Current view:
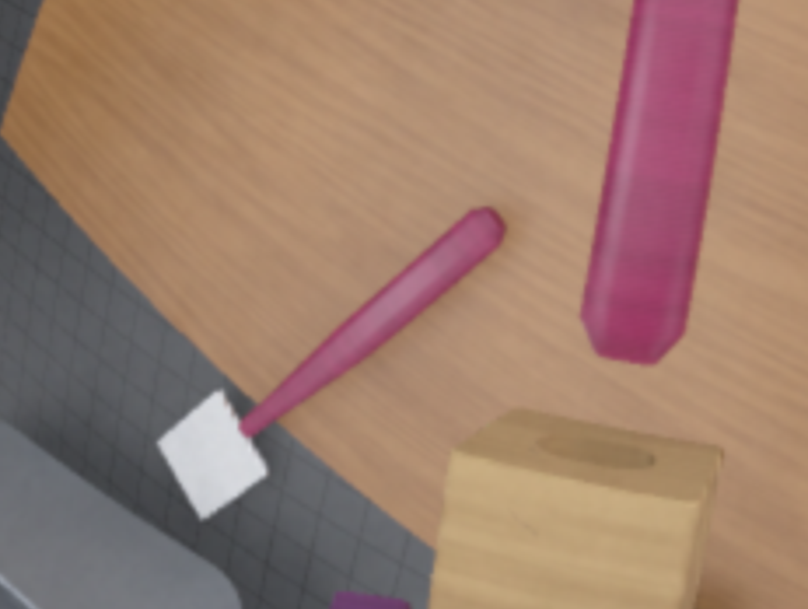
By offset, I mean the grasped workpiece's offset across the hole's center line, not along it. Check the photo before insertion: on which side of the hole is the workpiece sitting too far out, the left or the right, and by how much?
The right, 1.7 mm
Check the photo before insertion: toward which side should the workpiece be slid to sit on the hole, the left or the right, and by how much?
The left, 1.7 mm
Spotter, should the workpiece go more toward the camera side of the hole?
Yes
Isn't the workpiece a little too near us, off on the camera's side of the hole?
No
